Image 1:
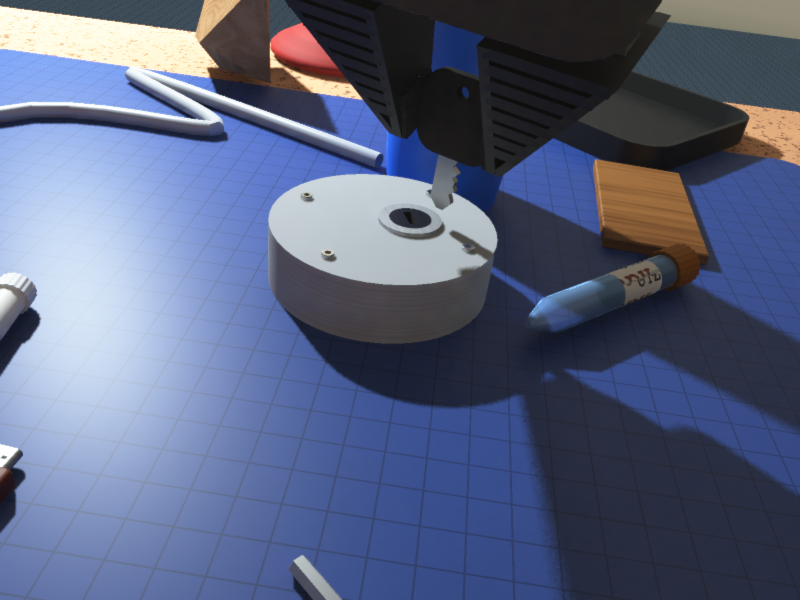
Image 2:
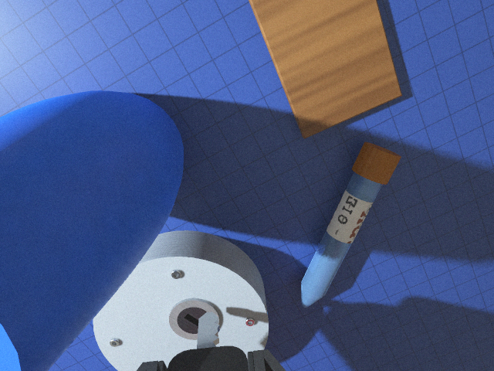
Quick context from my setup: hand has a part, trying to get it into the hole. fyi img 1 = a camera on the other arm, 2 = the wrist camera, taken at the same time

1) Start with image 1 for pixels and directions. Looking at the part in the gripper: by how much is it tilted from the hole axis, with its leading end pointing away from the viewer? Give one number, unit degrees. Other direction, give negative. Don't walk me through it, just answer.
1

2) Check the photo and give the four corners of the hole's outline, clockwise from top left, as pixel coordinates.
(402, 212), (410, 211), (418, 224), (409, 224)

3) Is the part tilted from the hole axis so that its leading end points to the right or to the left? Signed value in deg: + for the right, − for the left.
-3

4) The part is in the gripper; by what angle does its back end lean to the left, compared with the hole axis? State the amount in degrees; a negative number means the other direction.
-3

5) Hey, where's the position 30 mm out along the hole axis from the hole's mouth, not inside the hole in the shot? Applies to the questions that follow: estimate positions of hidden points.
(421, 130)

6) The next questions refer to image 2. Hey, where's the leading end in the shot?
(209, 314)

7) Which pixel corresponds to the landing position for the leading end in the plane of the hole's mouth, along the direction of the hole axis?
(210, 307)

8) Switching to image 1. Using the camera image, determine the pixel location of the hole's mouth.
(410, 218)

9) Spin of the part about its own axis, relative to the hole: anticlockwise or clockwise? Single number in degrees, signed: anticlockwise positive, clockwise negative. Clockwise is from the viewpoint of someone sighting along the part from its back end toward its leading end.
43

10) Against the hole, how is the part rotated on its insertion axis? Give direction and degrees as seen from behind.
Anticlockwise 43°

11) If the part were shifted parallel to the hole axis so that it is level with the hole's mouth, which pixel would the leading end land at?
(439, 218)

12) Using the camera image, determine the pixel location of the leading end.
(440, 207)

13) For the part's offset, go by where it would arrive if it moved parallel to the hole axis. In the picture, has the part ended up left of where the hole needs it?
No

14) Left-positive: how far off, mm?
-9.4 mm

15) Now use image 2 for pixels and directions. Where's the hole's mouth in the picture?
(194, 320)

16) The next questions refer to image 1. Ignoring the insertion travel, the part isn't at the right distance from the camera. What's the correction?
Bring it closer to the camera.

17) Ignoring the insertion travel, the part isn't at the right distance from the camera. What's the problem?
It's too far from the camera.

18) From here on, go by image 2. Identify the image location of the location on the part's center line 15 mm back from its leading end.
(208, 344)

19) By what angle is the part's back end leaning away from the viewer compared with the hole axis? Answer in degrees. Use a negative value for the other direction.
-1

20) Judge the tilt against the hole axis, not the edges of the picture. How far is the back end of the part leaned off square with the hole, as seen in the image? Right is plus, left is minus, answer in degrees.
3°

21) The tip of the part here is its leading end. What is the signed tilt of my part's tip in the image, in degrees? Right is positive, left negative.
-3°
